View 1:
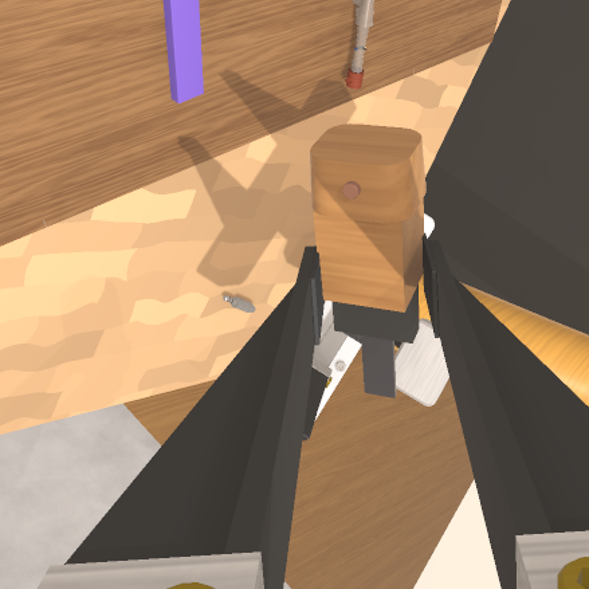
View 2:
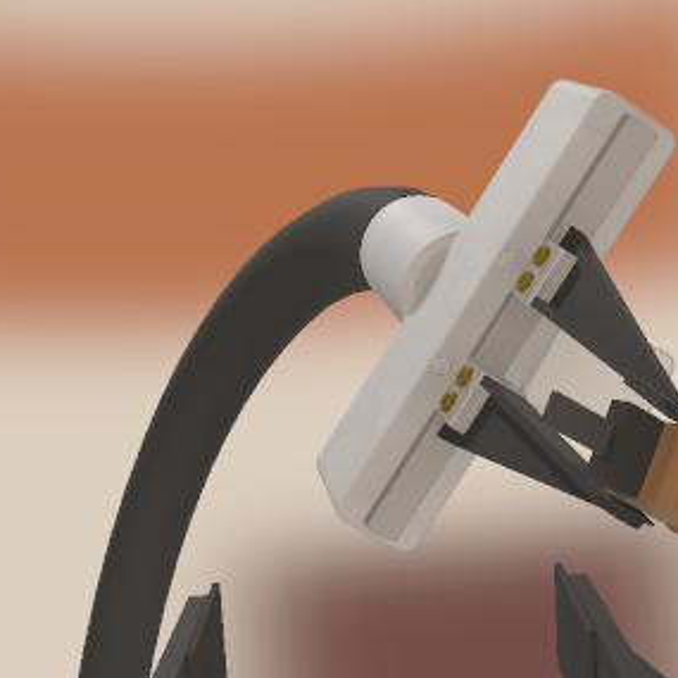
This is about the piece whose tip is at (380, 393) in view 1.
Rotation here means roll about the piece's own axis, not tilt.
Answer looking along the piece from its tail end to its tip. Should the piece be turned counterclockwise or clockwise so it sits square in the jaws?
counterclockwise
